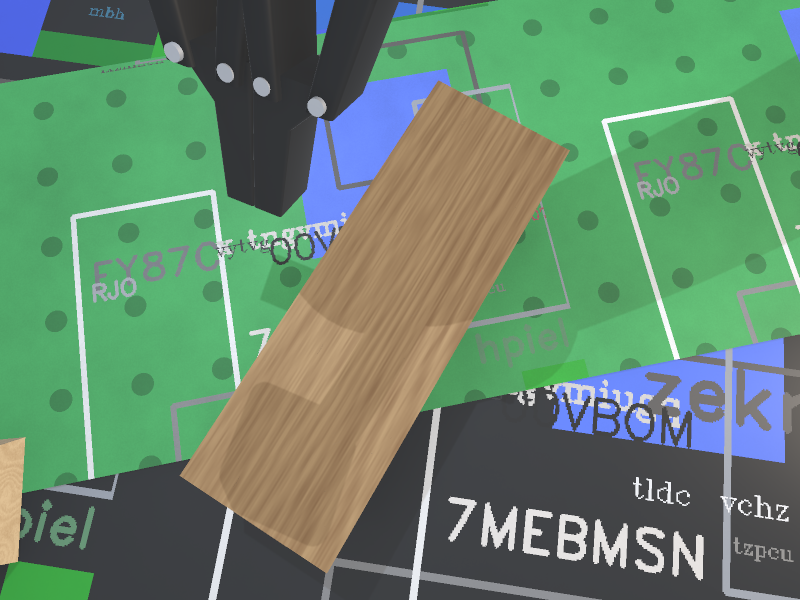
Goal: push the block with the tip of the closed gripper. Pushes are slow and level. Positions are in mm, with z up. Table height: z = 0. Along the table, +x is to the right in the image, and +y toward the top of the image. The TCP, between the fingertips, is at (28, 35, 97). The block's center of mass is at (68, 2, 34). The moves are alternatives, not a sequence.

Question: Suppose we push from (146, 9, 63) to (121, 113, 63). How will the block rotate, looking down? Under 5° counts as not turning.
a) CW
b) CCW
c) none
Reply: b

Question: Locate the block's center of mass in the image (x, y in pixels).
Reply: (389, 314)

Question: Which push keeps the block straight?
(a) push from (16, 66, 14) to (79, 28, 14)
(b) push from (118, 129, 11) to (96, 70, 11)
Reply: (b)

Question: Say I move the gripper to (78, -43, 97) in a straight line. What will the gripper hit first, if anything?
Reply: Nothing

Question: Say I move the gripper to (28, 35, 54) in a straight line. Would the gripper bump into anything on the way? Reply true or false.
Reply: false
